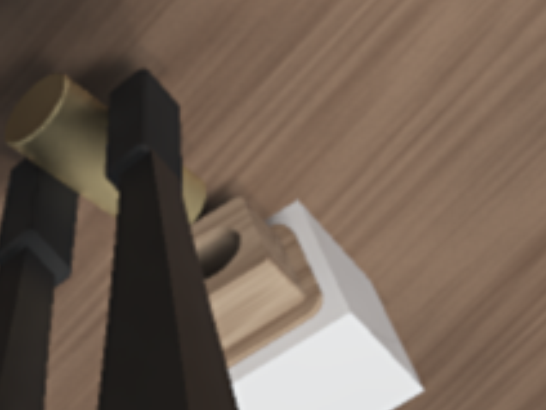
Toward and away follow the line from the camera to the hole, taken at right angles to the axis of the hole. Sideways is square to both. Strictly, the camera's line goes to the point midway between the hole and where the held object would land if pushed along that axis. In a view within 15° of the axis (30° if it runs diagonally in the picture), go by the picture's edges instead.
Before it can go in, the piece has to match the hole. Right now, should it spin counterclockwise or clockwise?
clockwise

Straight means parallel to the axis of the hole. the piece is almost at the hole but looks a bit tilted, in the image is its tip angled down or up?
its tip is angled up.

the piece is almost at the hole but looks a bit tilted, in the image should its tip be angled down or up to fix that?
its tip should be angled down.

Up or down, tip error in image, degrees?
Up 6°

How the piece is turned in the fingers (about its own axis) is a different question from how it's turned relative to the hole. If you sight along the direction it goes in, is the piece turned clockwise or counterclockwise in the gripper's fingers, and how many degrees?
Counterclockwise, 17 degrees

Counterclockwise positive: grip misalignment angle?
+17°

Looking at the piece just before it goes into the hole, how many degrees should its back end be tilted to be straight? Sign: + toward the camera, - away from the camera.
+2°

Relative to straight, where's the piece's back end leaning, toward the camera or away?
It's leaning away from the camera.

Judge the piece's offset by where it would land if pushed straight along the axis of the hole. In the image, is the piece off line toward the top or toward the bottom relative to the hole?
Toward the top
